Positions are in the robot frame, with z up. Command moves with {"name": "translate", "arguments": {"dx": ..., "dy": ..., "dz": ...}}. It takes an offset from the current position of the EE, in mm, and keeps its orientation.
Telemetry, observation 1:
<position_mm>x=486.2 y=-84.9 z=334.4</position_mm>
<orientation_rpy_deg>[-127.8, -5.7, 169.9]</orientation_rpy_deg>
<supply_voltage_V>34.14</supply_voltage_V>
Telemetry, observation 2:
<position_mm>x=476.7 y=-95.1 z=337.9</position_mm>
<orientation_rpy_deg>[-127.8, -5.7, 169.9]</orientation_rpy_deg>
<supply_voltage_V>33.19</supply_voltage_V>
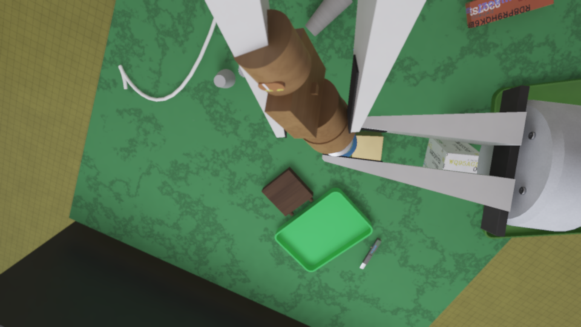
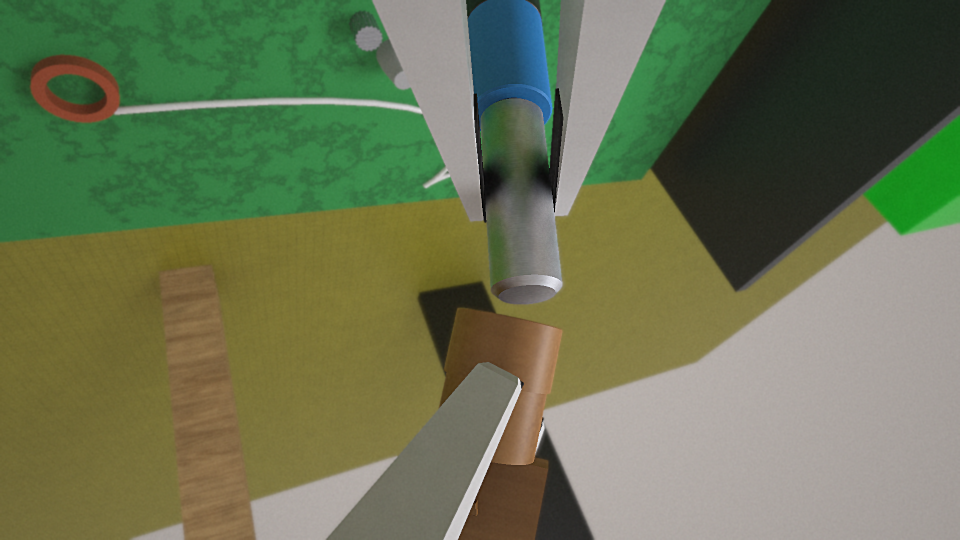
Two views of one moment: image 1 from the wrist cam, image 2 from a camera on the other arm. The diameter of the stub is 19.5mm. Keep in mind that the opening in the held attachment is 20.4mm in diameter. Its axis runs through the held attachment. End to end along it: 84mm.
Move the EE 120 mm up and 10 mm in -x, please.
{"name": "translate", "arguments": {"dx": -10.0, "dy": 0.0, "dz": 120.0}}

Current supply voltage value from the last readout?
33.19 V

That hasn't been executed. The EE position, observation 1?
x=486.2 y=-84.9 z=334.4
